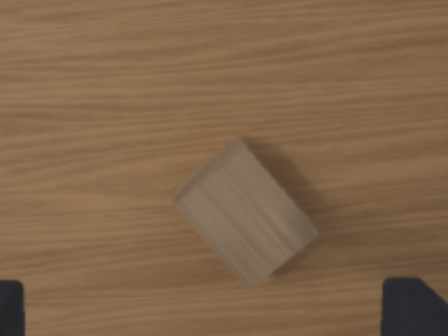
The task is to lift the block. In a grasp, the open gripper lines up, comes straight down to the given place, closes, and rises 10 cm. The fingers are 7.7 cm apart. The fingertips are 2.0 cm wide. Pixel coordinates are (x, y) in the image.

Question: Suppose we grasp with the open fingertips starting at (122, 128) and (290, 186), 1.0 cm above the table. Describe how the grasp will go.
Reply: A finger hits the block on the way in.
